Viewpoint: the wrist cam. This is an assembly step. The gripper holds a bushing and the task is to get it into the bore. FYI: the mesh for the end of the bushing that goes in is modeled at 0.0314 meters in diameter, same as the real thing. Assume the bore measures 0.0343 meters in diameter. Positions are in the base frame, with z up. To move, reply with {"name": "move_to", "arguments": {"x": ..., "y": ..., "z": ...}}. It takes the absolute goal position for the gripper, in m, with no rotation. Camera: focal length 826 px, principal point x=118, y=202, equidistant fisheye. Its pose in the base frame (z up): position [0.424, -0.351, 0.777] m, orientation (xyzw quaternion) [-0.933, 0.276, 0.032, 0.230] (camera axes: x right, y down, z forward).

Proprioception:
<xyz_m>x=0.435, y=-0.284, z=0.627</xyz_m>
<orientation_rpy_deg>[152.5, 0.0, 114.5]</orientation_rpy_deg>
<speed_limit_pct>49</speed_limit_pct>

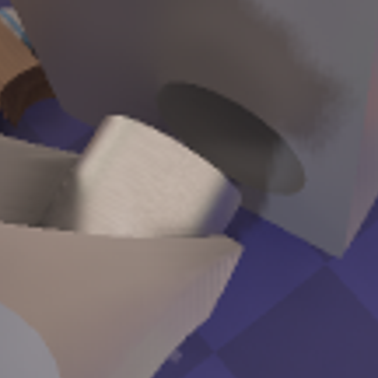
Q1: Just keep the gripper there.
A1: {"name": "move_to", "arguments": {"x": 0.435, "y": -0.284, "z": 0.627}}

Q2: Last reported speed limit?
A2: 49%
